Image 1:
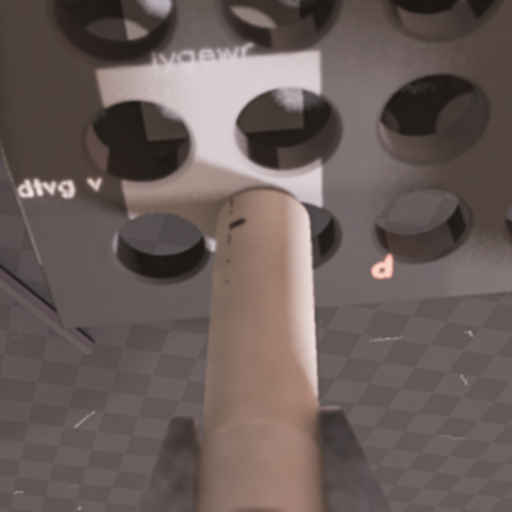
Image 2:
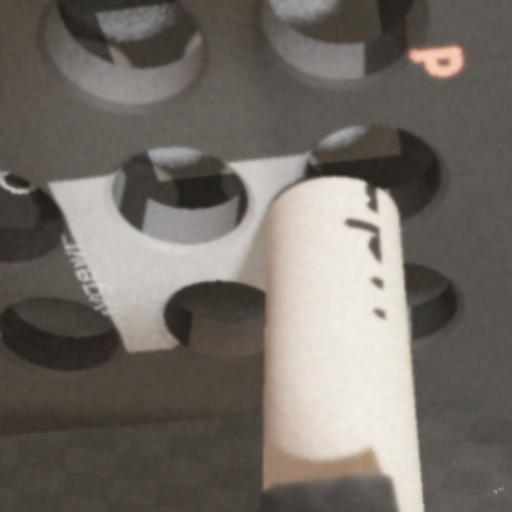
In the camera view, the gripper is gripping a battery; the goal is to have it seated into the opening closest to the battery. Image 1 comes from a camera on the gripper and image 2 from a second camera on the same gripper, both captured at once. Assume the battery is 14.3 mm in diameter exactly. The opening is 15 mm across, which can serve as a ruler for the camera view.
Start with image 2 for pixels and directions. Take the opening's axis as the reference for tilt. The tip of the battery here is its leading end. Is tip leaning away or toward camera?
toward
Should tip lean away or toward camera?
away
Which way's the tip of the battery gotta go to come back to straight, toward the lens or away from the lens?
Away
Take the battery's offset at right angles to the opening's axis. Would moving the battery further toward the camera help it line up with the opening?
Yes
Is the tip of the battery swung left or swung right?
It's swung left.
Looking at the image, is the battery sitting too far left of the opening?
Yes
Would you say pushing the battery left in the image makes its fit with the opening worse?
Yes
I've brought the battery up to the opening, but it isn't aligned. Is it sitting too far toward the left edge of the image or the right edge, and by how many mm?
The left edge, 4.2 mm
